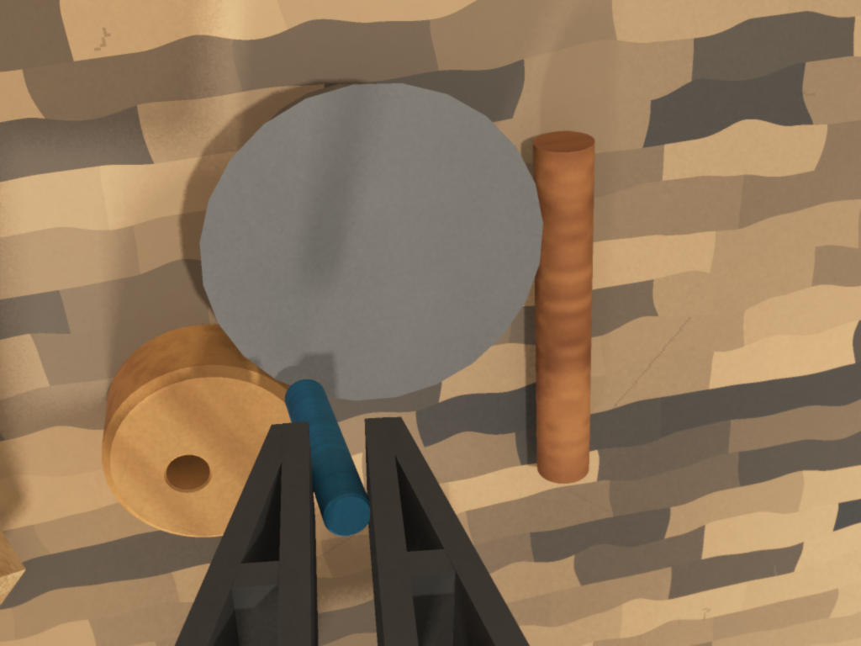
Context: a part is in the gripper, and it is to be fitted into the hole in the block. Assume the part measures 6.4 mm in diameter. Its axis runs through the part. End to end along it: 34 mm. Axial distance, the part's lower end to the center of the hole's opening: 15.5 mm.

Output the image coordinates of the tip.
(304, 396)
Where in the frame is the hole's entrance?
(188, 473)
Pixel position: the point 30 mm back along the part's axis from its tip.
(341, 498)
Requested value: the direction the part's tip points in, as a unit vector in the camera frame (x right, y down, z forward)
[-0.27, -0.38, 0.88]
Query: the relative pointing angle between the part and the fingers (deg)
14°
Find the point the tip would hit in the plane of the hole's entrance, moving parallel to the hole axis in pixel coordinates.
(295, 348)
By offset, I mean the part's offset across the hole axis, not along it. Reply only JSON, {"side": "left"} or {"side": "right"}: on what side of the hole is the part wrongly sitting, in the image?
{"side": "right"}
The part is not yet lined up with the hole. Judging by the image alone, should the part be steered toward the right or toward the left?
Toward the left
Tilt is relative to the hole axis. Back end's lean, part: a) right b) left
a
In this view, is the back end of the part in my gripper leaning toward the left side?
No
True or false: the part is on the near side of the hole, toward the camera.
True
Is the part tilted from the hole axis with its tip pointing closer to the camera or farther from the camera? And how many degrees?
farther, 5°
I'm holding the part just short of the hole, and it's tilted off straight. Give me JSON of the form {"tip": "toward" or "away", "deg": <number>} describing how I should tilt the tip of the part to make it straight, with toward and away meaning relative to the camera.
{"tip": "toward", "deg": 5}
